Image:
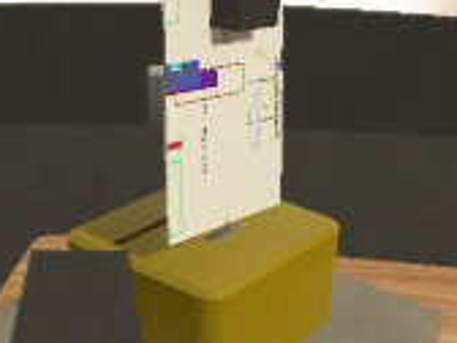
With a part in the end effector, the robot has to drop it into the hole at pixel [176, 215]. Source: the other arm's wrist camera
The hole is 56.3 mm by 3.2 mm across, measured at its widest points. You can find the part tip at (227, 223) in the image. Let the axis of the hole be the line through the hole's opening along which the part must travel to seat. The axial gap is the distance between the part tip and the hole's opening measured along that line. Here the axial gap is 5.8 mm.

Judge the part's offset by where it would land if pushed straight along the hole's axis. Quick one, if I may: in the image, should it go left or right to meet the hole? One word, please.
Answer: left
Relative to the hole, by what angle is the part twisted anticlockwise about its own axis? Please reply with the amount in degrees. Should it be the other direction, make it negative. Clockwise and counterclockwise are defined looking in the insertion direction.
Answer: 0
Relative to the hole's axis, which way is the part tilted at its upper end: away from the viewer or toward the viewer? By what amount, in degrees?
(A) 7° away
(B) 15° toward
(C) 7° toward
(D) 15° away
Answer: A
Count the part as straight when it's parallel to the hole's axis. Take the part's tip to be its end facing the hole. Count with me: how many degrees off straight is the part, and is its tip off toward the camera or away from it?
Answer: 7 degrees, toward the camera.
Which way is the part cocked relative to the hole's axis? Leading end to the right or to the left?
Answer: Right
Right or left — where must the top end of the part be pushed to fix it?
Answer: It must be pushed to the right.
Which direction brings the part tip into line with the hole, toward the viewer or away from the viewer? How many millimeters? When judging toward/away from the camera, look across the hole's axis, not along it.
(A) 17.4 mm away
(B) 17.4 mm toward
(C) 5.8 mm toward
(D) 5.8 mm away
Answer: A
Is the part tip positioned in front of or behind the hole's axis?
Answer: In front
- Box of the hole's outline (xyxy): [112, 189, 233, 245]
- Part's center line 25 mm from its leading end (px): (227, 143)
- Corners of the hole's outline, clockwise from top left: (112, 242), (226, 189), (233, 192), (119, 245)
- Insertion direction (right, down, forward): [-0.04, 0.85, 0.52]
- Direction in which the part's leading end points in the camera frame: [0.00, 0.91, 0.41]
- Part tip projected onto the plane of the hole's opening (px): (227, 240)
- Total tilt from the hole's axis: 8°
